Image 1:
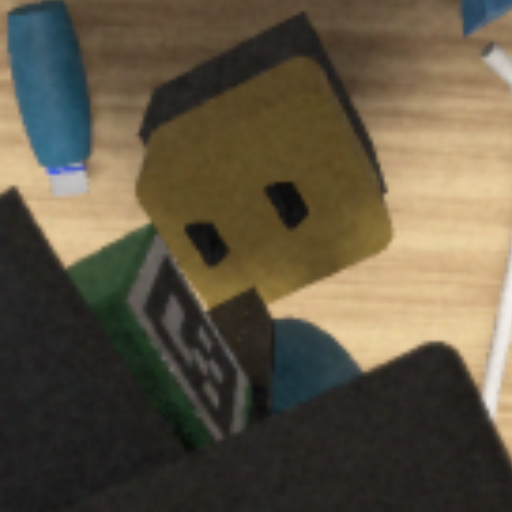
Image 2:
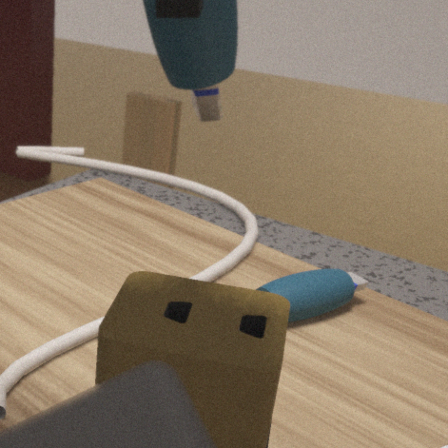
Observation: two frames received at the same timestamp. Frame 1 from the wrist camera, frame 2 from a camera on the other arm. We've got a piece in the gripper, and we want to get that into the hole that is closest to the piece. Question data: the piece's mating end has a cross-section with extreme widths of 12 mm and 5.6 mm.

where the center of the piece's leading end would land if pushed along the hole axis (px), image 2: (182, 316)
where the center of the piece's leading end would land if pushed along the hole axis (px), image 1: (276, 198)
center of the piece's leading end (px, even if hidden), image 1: (283, 351)
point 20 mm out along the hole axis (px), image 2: (184, 250)
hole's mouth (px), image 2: (177, 310)
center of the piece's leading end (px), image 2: (206, 111)

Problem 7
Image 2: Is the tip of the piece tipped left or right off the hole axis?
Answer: right

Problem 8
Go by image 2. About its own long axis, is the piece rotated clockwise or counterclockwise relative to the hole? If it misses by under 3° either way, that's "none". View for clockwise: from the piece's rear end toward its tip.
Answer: counterclockwise

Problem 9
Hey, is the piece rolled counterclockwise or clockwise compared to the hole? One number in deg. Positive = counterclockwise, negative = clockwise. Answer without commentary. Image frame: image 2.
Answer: 21.7

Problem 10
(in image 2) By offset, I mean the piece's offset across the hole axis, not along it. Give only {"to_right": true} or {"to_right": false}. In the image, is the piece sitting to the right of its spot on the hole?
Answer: {"to_right": true}

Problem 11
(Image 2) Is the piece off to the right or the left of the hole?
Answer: It's off to the right.
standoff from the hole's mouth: 61.1 mm

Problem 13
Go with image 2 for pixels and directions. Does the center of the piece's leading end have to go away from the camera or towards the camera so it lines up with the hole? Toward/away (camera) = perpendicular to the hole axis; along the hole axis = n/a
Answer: away
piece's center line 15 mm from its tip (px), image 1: (288, 374)
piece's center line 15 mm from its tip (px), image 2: (198, 59)

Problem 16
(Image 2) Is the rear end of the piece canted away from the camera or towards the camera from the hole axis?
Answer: towards
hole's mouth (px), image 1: (288, 203)
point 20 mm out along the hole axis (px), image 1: (291, 244)
